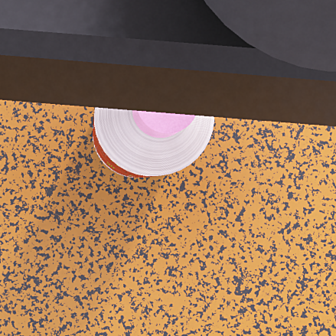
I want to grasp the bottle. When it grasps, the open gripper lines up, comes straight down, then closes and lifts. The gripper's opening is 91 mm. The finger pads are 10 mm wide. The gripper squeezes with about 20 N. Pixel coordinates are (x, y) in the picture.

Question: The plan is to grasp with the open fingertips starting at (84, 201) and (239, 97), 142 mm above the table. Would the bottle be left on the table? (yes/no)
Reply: yes
